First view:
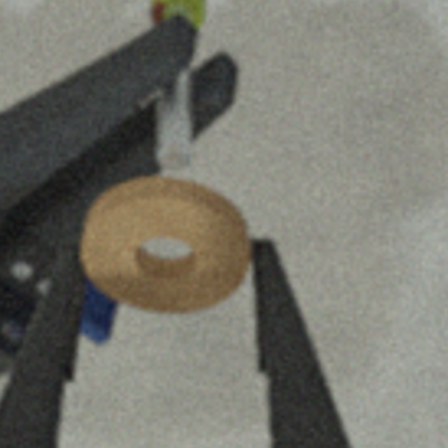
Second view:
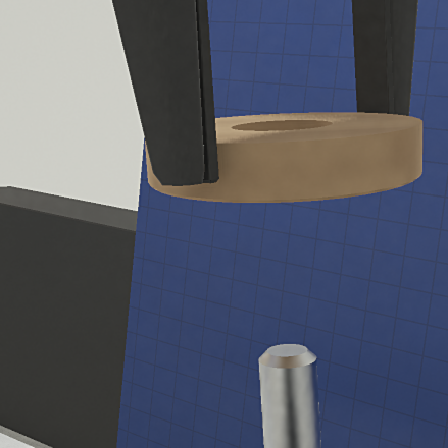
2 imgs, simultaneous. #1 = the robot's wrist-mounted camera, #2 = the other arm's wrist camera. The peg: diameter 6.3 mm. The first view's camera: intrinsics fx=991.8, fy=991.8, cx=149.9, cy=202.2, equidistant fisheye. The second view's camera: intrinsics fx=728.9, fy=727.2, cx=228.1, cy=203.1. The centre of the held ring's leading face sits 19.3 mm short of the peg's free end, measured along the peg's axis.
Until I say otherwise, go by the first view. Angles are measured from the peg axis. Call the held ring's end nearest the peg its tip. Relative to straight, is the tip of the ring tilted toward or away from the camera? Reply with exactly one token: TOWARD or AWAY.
TOWARD

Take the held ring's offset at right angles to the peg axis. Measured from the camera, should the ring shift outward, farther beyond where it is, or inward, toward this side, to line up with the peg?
Inward

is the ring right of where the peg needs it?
no

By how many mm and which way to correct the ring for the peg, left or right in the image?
0.6 mm right

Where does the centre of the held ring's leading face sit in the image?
(167, 237)

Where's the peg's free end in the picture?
(173, 161)

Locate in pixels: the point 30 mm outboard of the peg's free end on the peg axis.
(170, 273)

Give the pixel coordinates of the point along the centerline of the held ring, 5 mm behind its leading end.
(165, 258)

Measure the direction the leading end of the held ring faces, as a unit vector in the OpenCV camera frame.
[0.09, -0.69, 0.72]

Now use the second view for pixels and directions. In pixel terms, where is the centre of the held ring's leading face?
(283, 175)

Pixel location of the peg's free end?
(287, 350)

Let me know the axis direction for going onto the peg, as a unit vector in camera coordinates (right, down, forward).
[0.07, 0.99, 0.10]

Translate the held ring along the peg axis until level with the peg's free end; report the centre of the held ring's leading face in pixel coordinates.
(293, 354)

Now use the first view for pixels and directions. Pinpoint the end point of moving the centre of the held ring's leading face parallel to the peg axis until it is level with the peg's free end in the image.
(170, 168)

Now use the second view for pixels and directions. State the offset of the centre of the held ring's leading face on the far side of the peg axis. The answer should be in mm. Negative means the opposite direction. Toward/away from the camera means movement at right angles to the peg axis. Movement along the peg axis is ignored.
-1.6
